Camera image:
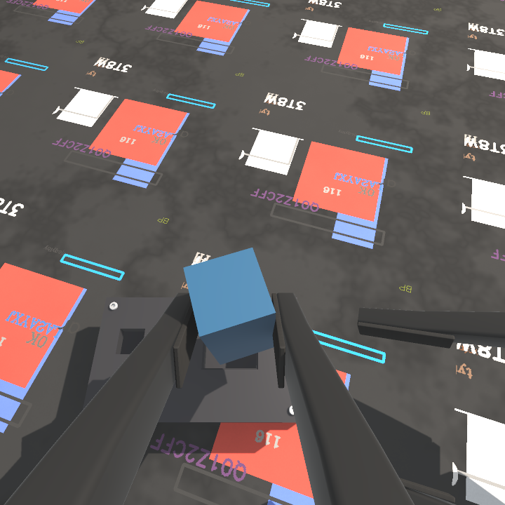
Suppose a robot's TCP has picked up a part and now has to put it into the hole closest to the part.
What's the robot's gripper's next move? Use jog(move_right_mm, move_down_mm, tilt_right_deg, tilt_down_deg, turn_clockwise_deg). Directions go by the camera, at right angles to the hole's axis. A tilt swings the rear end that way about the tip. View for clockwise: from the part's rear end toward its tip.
jog(-5.8, 0.4, 3, 1, 17)
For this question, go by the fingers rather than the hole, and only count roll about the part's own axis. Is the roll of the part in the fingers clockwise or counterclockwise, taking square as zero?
counterclockwise
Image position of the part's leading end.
(239, 329)
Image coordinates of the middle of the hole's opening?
(230, 341)
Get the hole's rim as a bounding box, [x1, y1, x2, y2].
[203, 316, 256, 367]
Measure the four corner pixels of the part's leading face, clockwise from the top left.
(207, 312), (257, 297), (273, 347), (220, 364)
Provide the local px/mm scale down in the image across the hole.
1.8
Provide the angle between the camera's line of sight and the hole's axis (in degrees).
13°
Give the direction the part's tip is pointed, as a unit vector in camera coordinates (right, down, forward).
[0.04, 0.47, 0.88]
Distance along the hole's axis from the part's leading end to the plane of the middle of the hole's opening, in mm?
Hard to tell when looking along the axis: about 7 to 27 mm. A look from the side would help.
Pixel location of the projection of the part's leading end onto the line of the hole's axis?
(227, 330)
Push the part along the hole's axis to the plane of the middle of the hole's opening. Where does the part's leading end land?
(240, 340)
